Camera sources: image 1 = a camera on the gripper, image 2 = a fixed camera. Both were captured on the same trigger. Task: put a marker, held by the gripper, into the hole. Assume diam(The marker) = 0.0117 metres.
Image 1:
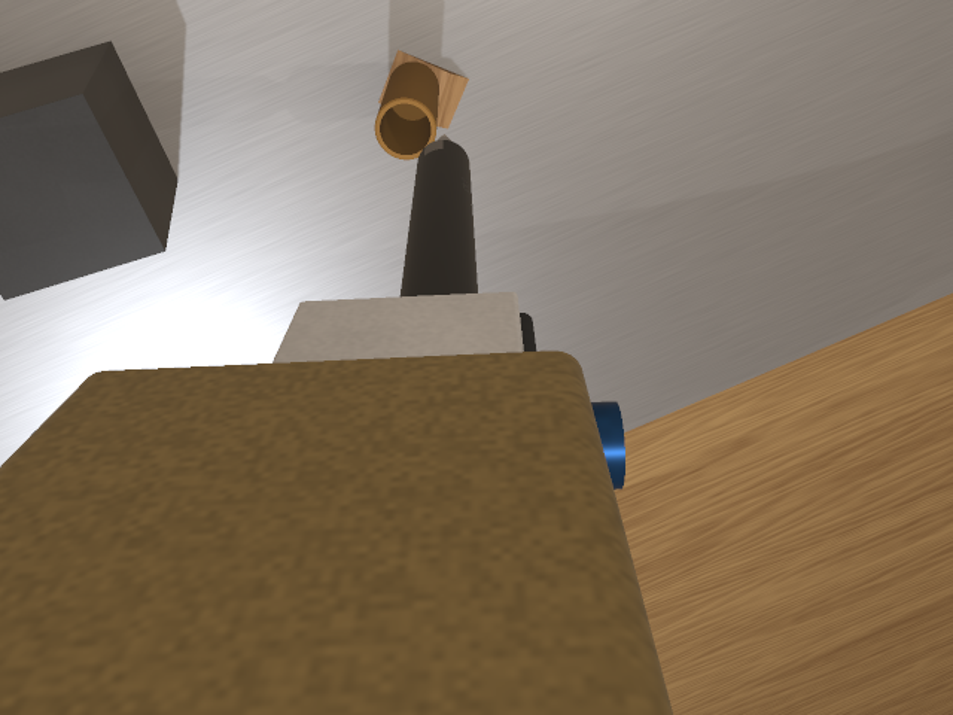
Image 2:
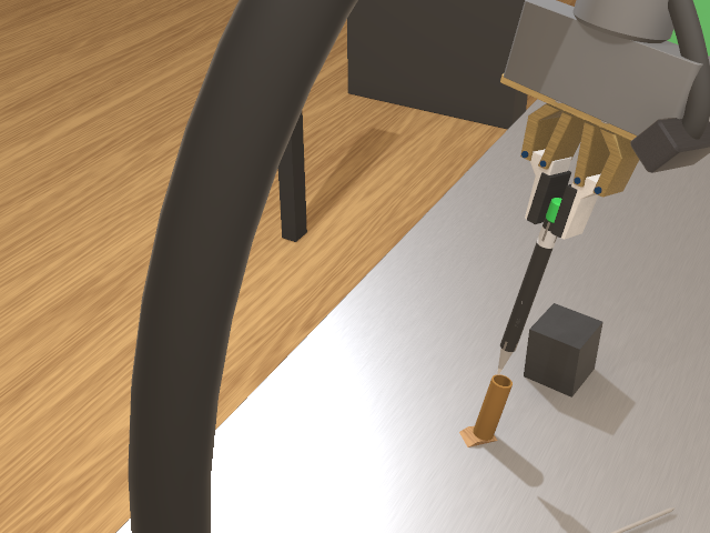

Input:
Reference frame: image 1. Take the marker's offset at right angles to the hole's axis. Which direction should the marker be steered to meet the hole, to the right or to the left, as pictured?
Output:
It should be steered to the left.

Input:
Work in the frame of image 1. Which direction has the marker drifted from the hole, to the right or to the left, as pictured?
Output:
It has drifted to the right.

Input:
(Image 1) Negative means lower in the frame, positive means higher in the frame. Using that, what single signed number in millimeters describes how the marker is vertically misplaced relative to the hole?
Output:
+1 mm

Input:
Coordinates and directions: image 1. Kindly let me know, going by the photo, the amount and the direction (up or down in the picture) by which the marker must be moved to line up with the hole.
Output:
Down, 1 mm

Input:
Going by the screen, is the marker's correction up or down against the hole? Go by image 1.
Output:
The correction is down on the screen.
